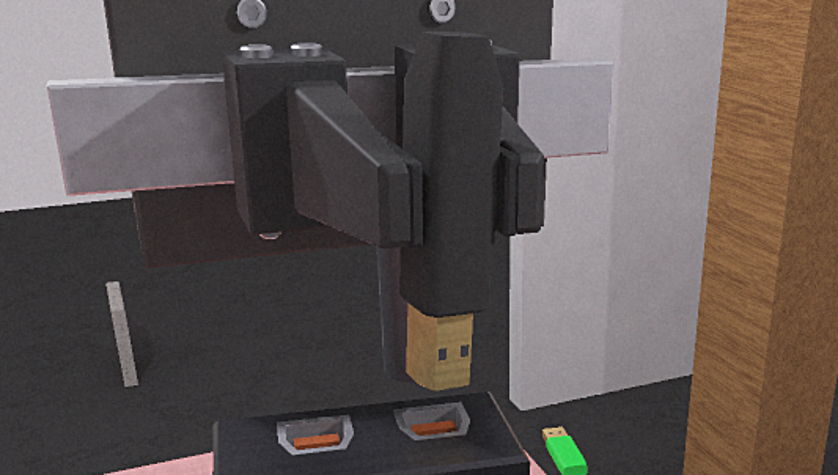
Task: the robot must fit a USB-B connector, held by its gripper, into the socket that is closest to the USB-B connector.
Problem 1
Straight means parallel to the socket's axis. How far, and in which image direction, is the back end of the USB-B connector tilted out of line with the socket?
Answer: 3° to the right
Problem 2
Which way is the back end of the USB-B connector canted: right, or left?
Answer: It's canted right.
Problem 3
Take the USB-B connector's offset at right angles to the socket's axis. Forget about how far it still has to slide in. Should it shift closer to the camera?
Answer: Yes
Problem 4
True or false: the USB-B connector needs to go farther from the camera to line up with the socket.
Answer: False
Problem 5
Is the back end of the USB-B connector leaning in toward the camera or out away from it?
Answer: away
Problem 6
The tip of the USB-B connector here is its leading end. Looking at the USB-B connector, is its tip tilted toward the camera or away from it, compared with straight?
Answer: toward
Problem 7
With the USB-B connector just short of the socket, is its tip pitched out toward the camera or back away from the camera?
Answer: Out toward the camera
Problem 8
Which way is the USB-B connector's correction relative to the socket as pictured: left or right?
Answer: Left
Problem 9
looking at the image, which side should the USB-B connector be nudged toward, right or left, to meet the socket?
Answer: left
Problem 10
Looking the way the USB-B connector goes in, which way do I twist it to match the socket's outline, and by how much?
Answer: Clockwise, 14°
